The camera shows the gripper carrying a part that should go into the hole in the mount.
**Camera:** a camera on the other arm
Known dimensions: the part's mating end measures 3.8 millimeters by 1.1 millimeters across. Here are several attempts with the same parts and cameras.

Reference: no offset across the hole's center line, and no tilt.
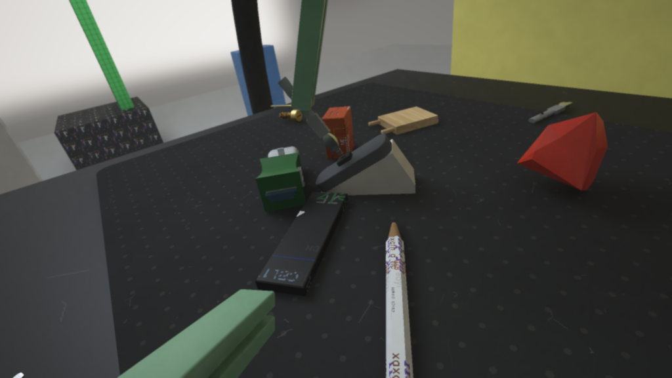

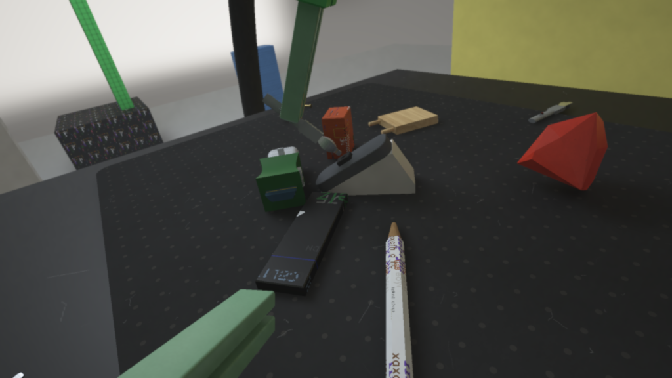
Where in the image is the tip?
x=340, y=154

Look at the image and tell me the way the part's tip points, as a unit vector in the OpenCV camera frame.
[0.79, 0.58, 0.19]

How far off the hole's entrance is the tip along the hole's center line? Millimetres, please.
3 mm

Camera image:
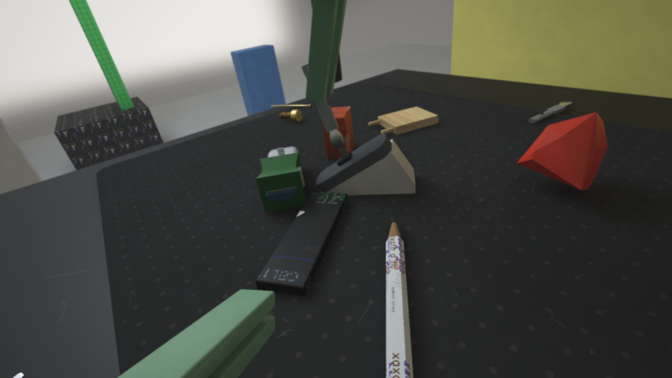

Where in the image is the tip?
x=342, y=153

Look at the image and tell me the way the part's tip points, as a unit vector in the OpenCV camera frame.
[0.38, 0.88, 0.29]

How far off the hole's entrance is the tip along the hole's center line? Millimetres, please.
2 mm

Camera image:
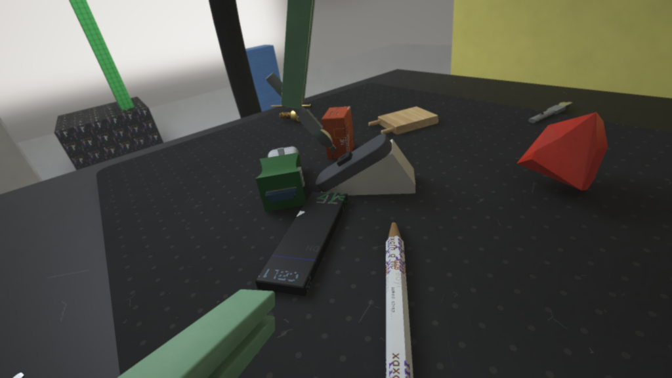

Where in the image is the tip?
x=334, y=150

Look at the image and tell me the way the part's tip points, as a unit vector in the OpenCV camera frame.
[0.62, 0.66, 0.42]

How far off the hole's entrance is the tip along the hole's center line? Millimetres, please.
9 mm

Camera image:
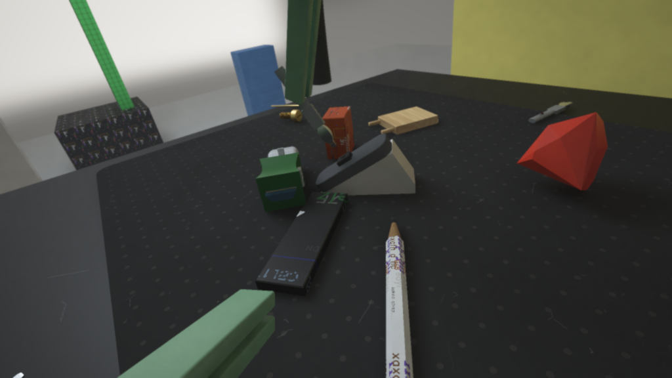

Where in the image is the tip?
x=334, y=147

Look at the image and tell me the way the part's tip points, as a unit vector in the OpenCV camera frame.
[0.57, 0.74, 0.36]

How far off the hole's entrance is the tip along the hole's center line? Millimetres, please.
9 mm

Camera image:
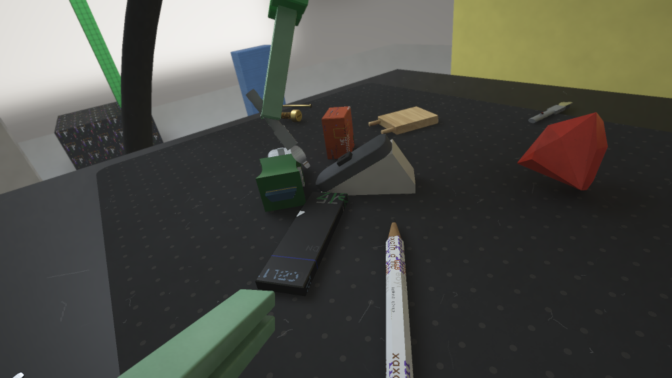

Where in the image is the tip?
x=308, y=167

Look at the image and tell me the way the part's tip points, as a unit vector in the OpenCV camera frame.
[0.59, 0.77, 0.25]

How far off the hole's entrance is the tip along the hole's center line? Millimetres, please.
10 mm

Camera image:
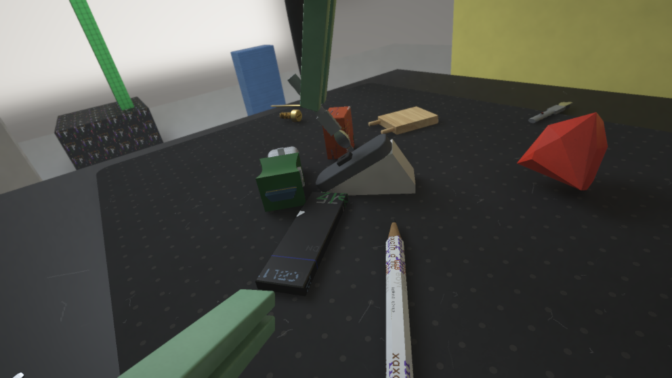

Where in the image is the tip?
x=352, y=151

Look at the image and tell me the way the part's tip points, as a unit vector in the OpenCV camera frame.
[0.62, 0.68, 0.39]

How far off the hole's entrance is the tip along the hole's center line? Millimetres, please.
0 mm

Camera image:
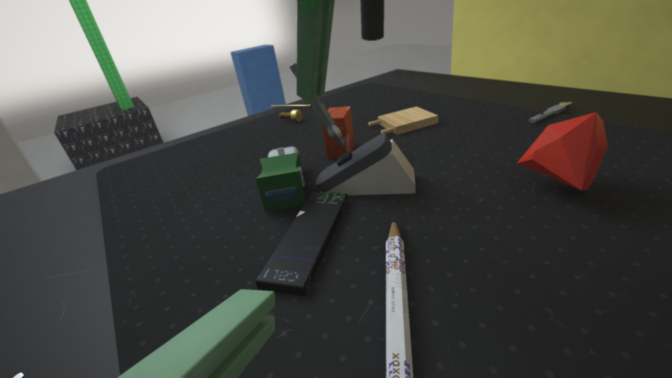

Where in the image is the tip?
x=342, y=146

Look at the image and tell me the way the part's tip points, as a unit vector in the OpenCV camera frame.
[0.51, 0.75, 0.42]

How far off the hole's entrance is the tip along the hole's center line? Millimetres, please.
6 mm
